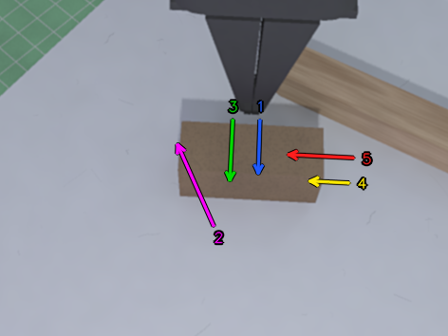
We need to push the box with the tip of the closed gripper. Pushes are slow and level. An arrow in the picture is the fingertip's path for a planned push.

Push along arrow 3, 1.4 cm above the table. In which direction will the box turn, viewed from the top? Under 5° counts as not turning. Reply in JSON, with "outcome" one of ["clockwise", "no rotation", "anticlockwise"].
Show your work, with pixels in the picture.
The push goes from (232, 119) to (229, 180).
In the picture, it goes mostly down.
The center of mass is at (250, 162). Projected to the push's height, it's at (249, 166).
The push's line passes left of the center of mass.
Pushing down, left of the center of mass, turns it counterclockwise.
Answer: {"outcome": "anticlockwise"}
